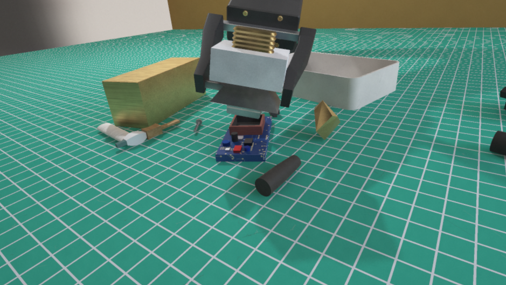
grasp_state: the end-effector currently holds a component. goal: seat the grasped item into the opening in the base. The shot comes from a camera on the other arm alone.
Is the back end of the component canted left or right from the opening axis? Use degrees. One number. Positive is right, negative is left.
11

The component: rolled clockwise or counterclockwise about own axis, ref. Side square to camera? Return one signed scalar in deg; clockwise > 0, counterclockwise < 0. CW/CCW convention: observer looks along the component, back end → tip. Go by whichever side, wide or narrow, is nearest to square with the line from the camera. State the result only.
8

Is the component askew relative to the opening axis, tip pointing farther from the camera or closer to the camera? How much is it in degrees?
farther, 3 degrees

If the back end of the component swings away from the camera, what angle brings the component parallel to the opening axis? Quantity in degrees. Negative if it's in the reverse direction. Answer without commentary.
3

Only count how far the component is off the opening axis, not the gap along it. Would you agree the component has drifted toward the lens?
Yes

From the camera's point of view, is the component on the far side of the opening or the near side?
The near side

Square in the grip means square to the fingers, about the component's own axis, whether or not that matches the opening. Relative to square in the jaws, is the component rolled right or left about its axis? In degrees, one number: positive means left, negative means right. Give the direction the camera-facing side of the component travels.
1

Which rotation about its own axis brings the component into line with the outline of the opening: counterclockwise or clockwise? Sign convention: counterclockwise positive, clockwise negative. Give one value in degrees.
2

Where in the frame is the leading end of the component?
[245, 110]

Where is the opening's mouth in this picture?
[247, 119]

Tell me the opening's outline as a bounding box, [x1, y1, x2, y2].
[231, 114, 262, 125]

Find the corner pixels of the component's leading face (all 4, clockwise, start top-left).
[234, 102], [262, 107], [258, 118], [227, 113]

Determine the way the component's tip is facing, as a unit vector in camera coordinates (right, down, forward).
[-0.12, 0.88, 0.46]

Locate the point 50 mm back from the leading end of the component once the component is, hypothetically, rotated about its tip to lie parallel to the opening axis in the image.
[240, 49]

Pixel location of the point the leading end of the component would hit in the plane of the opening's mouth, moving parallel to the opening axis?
[248, 136]
